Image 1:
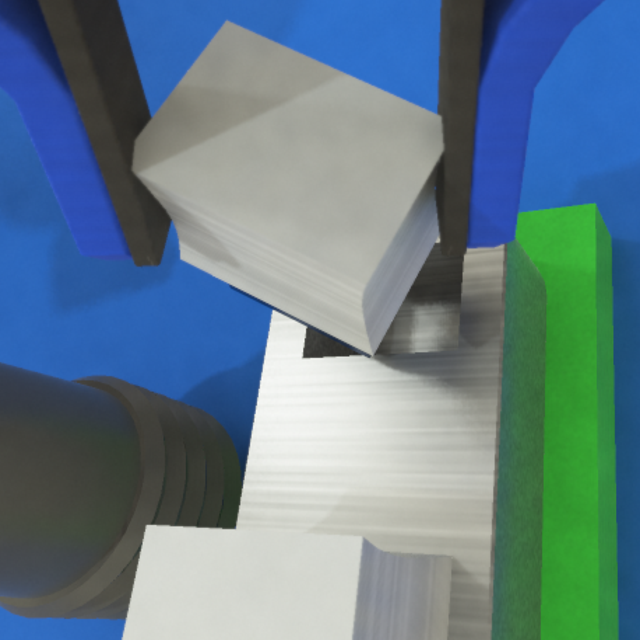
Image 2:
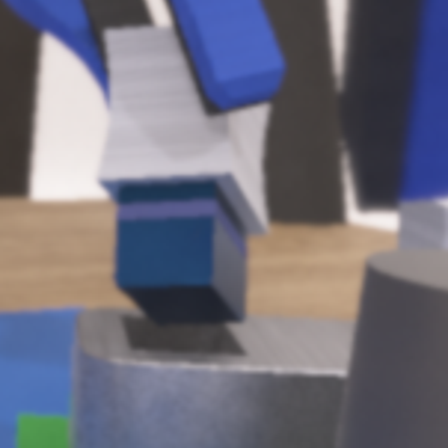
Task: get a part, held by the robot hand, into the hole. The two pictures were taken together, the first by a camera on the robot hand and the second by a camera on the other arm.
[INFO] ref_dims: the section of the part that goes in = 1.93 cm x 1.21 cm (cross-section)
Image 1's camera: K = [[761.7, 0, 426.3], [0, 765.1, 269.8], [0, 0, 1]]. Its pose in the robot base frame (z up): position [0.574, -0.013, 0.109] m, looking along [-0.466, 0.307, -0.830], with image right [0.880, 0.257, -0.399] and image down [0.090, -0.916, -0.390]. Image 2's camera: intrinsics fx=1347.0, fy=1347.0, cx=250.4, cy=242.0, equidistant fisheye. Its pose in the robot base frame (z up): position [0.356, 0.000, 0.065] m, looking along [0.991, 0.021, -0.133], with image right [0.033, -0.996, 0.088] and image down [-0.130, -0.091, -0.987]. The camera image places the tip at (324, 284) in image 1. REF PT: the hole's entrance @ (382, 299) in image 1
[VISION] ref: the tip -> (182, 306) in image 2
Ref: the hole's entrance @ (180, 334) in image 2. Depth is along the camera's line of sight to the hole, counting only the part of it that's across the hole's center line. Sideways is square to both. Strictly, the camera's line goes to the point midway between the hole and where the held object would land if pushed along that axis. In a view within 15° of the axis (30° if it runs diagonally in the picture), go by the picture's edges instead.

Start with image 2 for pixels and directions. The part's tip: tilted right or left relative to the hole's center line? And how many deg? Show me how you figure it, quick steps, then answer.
Tip at (182, 306)
30 mm back along its center line: (191, 84)
If it were straight, that would be at (202, 62)
The difference has a component of 10.3 px left
At about 7.94 px/mm, that's 10.3 / 7.94 = 1.3 mm
Its tail end leans asin(1.3 / 30) = 2° that way, so its tip points right
Answer: Right, 2°
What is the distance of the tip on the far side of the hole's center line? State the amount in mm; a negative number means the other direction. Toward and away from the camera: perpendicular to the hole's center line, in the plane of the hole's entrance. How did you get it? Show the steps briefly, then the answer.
Image 2: tip at (182, 306), hole at (180, 334)
Image 1: tip at (324, 284), hole at (382, 299)
Let g be the gap along the axis, d the offset away from image 2's camera, and s the offset to the right in image 2
s ≈ 0.0 mm
In image 2 it looks 3.5 mm out along the axis: 0.98 g + 0.2 d = 3.5
In image 1 it looks 6.8 mm out along the axis: 0.57 g - 0.71 d - 0.42 s = 6.8
Solving: g = 4.7 mm, d = -5.8 mm
Answer: -5.8
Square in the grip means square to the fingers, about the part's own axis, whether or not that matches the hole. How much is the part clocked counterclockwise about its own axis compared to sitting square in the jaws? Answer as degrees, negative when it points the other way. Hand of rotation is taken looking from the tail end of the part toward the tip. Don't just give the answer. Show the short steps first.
Across its tip, its midline runs from (137, 307) to (228, 304)
Square in the fingers, that would run from (137, 301) to (227, 310)
So it's rolled about 30° clockwise
Answer: -30
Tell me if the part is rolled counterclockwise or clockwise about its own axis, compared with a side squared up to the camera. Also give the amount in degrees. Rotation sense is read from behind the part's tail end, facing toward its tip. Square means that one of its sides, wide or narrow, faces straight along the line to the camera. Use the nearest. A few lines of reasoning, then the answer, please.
Across its tip, its midline runs from (137, 307) to (228, 304)
Square to the camera, that would run from (135, 304) to (229, 307)
So it's rolled about 15° clockwise
Answer: Clockwise, 15°
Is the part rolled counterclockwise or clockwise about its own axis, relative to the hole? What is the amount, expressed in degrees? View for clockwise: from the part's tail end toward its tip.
Clockwise, 22°
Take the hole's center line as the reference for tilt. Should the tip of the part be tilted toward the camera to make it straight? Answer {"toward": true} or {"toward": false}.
{"toward": false}
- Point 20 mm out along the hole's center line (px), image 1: (296, 231)
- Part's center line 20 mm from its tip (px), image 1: (307, 211)
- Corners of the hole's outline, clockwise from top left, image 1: (317, 256), (465, 239), (457, 350), (301, 358)
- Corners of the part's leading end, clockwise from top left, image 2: (116, 287), (211, 284), (243, 323), (157, 325)
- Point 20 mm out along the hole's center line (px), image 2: (192, 179)
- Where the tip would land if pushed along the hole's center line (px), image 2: (179, 343)
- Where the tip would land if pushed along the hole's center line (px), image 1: (343, 298)
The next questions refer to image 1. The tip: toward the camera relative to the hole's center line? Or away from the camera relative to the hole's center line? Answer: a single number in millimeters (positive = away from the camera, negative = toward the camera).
5.1
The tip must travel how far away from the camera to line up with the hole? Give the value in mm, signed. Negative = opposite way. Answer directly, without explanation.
-5.1
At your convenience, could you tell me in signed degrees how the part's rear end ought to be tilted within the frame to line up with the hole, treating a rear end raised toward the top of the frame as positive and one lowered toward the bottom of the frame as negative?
-14°
